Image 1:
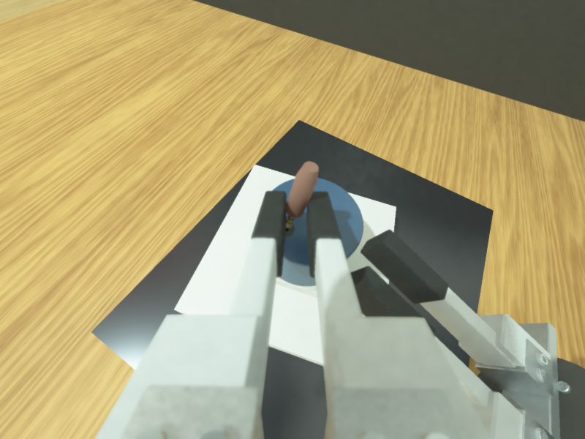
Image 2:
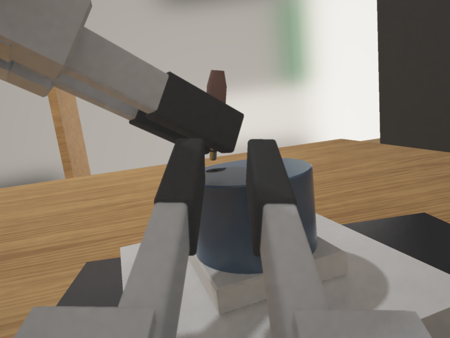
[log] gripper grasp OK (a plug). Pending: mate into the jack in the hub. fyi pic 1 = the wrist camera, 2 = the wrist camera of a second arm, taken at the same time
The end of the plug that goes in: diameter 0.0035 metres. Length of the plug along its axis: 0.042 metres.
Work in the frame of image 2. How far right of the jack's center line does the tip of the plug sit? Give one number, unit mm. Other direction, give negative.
-1
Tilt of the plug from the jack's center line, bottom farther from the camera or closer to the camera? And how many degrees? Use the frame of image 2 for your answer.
Farther, 4°
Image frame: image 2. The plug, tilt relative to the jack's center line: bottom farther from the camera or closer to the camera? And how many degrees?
Farther, 4°
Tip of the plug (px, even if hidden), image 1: (288, 225)
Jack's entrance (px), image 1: (285, 228)
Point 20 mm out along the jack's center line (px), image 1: (287, 209)
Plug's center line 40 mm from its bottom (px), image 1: (309, 170)
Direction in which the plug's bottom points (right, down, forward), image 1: [-0.24, 0.59, 0.77]
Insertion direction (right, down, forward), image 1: [-0.09, 0.52, 0.85]
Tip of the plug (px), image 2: (212, 159)
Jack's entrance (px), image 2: (215, 170)
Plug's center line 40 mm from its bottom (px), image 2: (217, 74)
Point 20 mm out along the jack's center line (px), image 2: (210, 130)
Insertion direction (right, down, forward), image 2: [0.11, 0.98, 0.19]
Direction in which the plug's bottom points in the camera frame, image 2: [-0.06, 0.97, 0.25]
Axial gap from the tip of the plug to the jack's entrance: 6 mm
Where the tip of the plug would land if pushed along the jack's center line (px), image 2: (214, 171)
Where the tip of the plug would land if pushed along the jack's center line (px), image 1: (287, 230)
